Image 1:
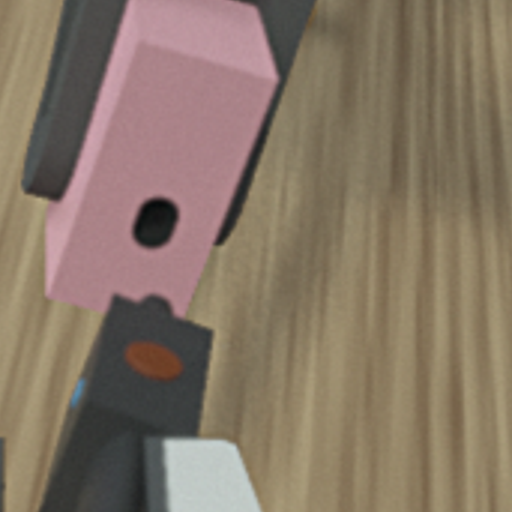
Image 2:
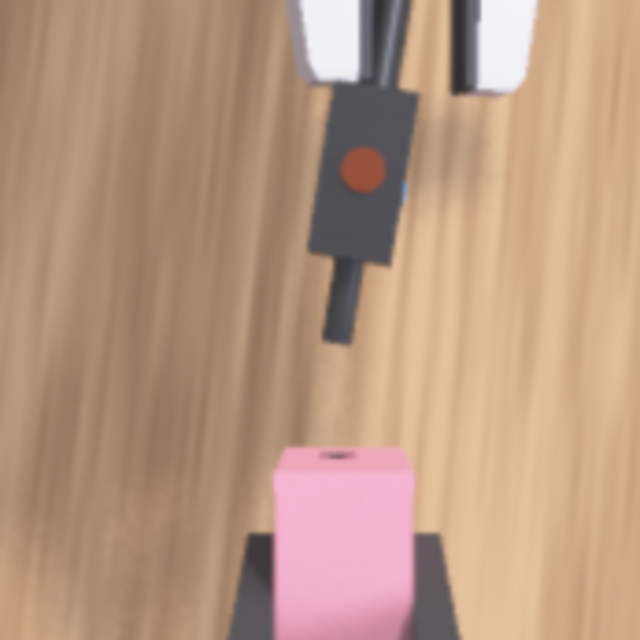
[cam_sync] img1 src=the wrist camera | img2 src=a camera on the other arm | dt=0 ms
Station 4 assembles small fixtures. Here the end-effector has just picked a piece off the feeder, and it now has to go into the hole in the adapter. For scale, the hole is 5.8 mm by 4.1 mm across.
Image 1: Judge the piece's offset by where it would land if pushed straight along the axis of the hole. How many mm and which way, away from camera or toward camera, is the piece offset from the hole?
3.1 mm away from the camera.
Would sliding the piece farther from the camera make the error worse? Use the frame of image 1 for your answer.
Yes
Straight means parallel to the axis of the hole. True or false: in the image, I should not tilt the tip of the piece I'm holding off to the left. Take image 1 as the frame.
False
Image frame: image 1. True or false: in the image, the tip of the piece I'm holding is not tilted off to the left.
True
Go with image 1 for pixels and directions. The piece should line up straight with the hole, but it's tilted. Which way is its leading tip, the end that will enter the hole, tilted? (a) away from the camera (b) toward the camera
a
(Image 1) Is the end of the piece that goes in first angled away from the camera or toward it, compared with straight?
away
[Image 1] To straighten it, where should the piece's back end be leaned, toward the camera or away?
It should be leaned away from the camera.
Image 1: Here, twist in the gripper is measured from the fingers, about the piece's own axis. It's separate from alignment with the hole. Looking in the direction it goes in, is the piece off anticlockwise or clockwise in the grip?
clockwise
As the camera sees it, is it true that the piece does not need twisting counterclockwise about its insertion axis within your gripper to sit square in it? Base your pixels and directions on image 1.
No
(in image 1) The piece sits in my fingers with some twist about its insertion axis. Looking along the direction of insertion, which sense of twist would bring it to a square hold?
Counterclockwise
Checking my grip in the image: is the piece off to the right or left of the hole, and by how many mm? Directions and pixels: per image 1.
Left, 1.3 mm
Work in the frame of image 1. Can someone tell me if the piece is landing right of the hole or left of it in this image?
It's landing left of it.
